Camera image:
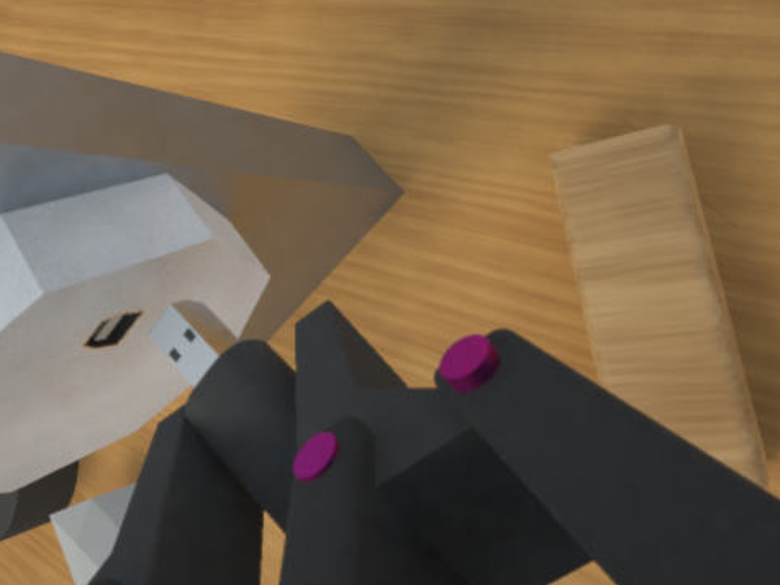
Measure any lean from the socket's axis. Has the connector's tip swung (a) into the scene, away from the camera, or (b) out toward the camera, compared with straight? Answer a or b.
a
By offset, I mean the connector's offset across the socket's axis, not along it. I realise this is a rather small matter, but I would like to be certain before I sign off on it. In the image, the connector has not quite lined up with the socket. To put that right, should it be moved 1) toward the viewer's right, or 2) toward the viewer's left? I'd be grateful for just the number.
2
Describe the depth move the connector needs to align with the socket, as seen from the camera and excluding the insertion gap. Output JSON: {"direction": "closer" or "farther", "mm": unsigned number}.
{"direction": "farther", "mm": 7.3}
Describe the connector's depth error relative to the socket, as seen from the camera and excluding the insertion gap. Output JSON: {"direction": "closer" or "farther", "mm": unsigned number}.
{"direction": "closer", "mm": 7.3}
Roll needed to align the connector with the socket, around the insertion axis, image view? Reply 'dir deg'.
ccw 13
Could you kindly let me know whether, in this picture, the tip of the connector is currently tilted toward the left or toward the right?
The tip is tilted toward the left.
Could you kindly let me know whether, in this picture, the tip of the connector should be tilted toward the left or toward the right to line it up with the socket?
The tip should be tilted toward the right.
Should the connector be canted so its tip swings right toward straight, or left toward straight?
Right
